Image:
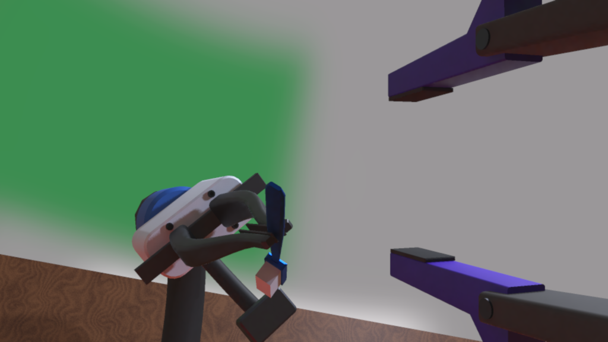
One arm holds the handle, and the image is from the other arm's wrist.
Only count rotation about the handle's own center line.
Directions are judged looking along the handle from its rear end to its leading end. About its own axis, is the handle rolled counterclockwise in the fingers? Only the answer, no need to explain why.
no
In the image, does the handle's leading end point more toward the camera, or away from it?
toward
